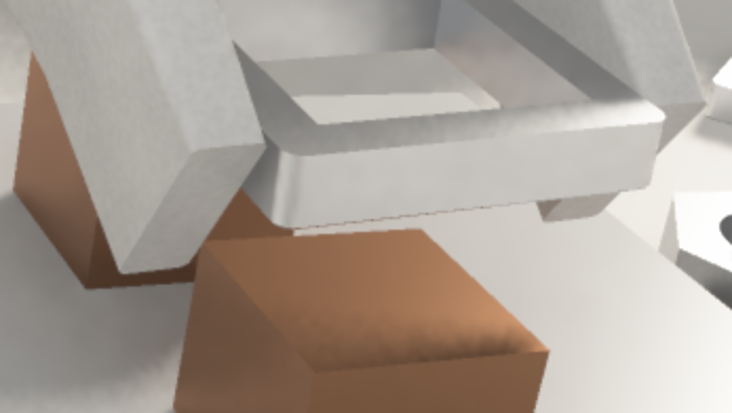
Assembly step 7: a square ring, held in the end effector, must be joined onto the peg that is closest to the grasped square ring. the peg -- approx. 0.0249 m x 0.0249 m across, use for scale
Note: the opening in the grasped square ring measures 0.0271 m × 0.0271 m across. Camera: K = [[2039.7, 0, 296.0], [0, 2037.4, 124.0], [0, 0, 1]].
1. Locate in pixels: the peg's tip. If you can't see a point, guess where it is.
[372, 294]
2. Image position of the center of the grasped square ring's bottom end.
[376, 116]
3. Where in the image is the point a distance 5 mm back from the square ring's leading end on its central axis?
[384, 67]
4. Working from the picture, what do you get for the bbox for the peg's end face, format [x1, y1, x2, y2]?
[201, 228, 550, 372]
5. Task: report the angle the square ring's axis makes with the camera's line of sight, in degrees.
65.8
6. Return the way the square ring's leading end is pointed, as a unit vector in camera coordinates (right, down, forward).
[-0.12, 0.90, 0.42]
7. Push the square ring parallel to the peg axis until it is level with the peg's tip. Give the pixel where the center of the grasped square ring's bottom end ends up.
[341, 284]
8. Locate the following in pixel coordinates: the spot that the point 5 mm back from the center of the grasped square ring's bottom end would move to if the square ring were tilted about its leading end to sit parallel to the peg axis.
[386, 66]
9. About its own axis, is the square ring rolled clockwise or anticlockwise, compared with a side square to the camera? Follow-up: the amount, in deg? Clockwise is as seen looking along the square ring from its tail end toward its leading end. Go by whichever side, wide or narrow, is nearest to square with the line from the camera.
31.1° anticlockwise
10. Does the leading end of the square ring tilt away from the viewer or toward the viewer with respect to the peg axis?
Away
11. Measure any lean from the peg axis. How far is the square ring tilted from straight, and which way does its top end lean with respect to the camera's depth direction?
2.6 degrees, top end toward the camera
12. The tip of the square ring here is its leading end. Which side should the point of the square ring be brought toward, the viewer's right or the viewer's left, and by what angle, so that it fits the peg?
The viewer's left, 2.6°
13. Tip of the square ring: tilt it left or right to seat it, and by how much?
Left by 2.6°
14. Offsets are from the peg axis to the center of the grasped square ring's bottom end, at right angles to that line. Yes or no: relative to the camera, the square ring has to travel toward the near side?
Yes
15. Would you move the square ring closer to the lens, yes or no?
Yes
